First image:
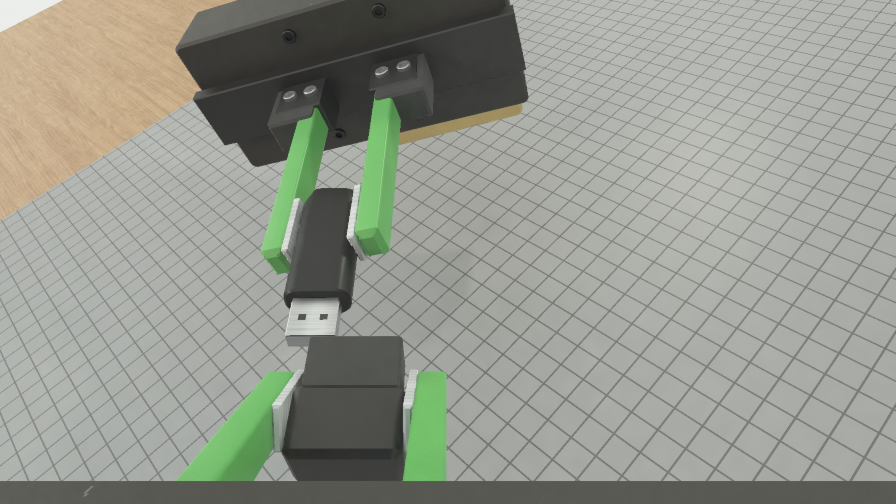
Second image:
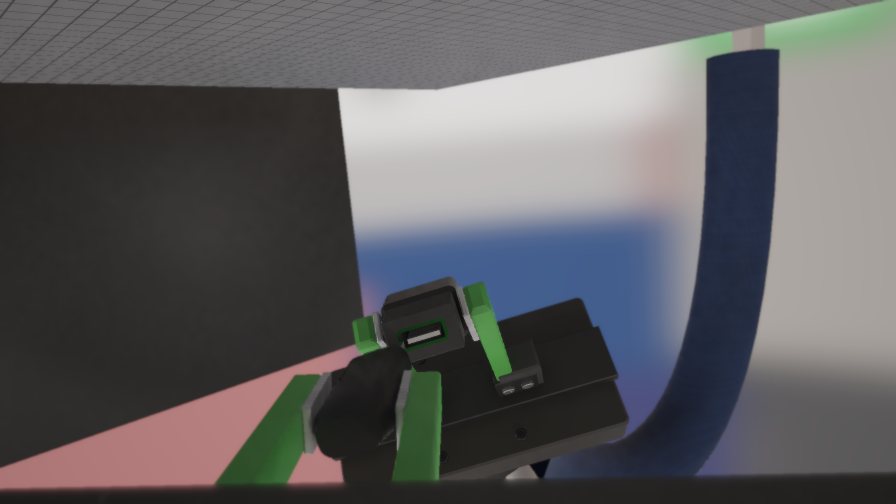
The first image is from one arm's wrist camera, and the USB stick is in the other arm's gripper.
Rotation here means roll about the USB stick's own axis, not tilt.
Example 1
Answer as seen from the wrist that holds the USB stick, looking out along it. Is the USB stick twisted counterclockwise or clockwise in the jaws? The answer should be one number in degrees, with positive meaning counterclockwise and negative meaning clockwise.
+17
